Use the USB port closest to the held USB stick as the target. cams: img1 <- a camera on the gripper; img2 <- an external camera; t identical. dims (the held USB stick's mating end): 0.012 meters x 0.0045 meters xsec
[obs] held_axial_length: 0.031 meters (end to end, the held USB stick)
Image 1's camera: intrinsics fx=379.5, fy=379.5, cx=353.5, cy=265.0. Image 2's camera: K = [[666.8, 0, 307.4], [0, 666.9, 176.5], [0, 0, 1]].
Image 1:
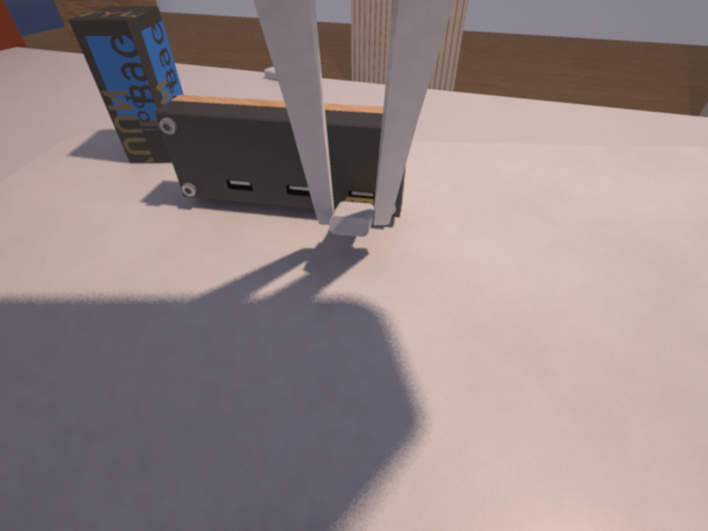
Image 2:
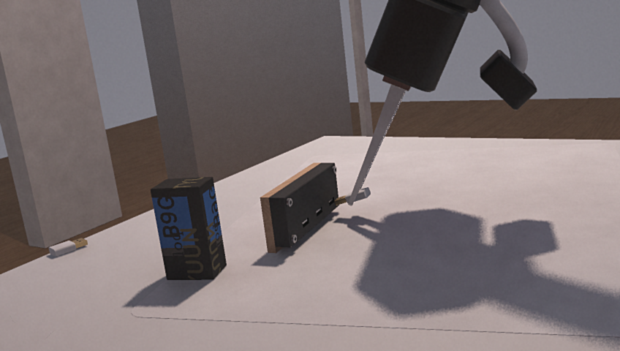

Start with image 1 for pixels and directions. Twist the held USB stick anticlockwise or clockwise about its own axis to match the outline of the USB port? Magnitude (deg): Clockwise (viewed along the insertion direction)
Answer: 0°
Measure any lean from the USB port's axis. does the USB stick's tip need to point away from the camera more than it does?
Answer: no
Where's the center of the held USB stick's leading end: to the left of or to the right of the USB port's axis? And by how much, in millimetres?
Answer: 0 mm
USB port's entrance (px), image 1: [362, 196]
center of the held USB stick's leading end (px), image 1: [359, 202]
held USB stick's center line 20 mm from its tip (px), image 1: [353, 216]
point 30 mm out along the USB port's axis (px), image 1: [350, 236]
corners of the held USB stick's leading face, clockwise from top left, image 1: [346, 196], [373, 199], [373, 208], [346, 206]
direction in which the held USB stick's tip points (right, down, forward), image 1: [0.14, -0.42, 0.89]
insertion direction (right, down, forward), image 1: [0.17, -0.66, 0.73]
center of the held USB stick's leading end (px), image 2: [337, 201]
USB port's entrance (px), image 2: [331, 201]
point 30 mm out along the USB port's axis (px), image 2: [362, 201]
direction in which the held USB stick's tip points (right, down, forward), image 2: [-0.85, 0.27, 0.45]
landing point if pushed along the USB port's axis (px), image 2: [331, 201]
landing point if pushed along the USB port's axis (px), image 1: [361, 196]
